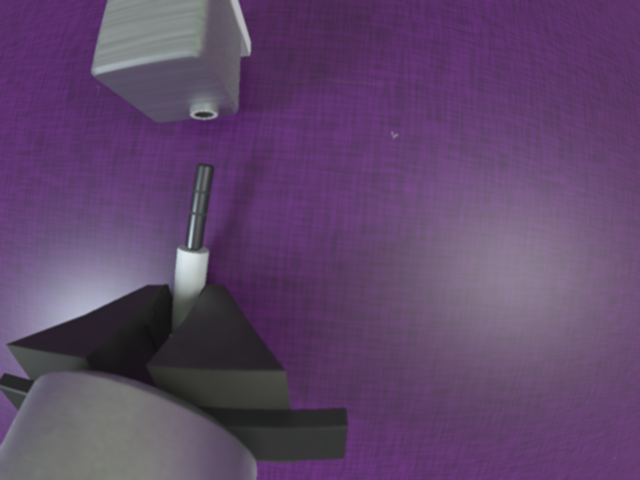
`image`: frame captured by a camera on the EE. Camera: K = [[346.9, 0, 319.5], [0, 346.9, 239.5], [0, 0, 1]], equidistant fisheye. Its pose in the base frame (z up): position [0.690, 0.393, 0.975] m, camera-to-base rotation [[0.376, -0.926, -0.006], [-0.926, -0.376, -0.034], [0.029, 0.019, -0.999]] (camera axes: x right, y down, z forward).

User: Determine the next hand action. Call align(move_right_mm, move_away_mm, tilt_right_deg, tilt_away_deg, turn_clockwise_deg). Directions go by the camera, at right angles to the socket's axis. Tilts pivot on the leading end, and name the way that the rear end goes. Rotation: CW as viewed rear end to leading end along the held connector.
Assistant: align(-1.3, -6.3, 9, -13, 0)
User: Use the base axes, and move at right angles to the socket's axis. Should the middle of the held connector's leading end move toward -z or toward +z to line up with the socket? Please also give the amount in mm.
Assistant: +z, 6.4 mm
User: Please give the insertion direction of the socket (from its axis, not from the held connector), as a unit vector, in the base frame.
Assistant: [0.92, 0.40, 0.00]
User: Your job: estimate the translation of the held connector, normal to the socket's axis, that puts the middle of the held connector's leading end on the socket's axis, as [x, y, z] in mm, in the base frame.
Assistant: [0.2, -0.6, 6.4]
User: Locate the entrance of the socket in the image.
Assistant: (204, 114)
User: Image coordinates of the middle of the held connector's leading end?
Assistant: (206, 163)
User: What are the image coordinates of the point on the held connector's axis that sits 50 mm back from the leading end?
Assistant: (188, 300)
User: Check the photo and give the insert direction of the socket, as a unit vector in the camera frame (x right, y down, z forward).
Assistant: [-0.03, -1.00, -0.02]
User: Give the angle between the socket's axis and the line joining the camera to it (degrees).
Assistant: 70 degrees
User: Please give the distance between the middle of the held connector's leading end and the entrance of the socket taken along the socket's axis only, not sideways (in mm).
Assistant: 15.4 mm
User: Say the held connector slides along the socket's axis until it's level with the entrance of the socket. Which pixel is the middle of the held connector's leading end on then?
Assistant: (207, 120)
